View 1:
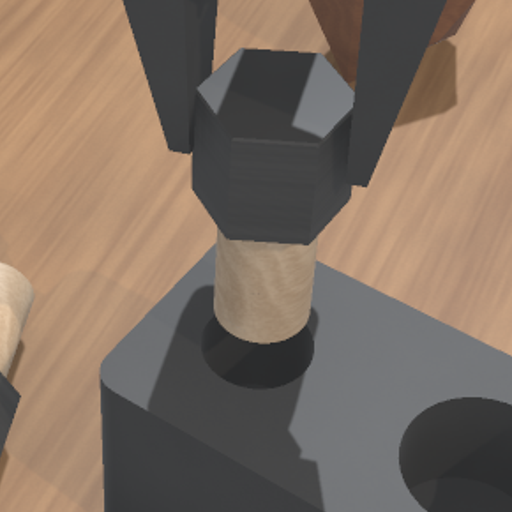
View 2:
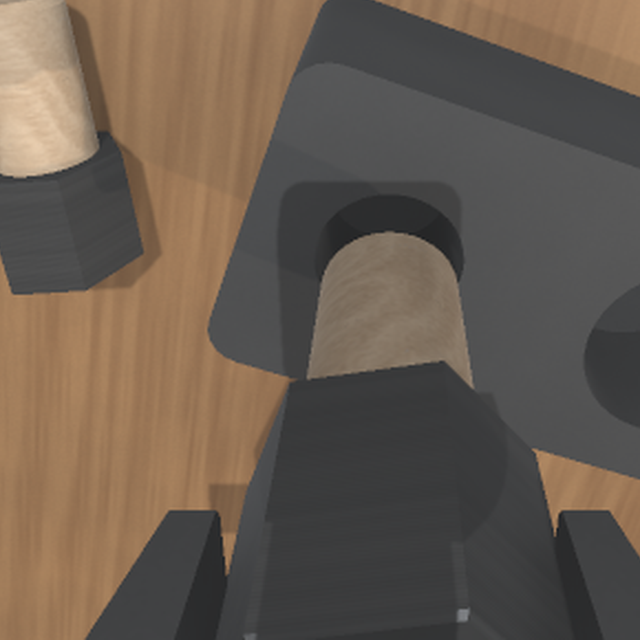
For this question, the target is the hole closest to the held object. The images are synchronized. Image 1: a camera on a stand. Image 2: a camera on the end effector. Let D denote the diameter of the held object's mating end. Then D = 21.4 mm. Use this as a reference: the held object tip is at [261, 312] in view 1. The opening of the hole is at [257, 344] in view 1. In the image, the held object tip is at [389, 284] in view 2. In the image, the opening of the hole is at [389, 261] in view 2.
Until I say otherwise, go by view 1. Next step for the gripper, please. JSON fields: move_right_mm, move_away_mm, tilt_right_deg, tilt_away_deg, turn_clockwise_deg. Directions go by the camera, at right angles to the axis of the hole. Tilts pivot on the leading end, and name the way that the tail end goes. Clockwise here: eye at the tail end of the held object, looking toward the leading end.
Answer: {"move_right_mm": -0.3, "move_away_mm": -1.5, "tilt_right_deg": 0, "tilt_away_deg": 0, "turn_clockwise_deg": 0}
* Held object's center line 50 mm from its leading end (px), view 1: [274, 144]
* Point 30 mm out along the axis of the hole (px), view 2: [389, 384]
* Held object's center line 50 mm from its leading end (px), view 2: [389, 589]
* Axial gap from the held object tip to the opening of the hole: 9.2 mm
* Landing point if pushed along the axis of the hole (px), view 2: [389, 253]
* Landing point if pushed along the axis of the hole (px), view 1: [259, 339]
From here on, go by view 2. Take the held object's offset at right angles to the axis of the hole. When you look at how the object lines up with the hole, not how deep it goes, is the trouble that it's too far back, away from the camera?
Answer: No
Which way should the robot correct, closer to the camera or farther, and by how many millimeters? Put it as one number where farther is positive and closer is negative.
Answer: +1.5 mm
